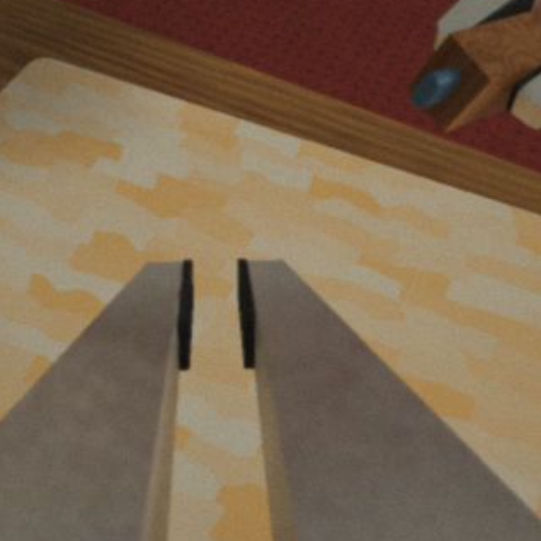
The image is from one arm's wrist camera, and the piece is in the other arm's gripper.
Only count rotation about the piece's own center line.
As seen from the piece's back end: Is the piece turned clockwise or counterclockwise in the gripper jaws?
counterclockwise
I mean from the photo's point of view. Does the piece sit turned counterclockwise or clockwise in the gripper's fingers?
clockwise
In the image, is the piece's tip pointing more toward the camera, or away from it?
toward
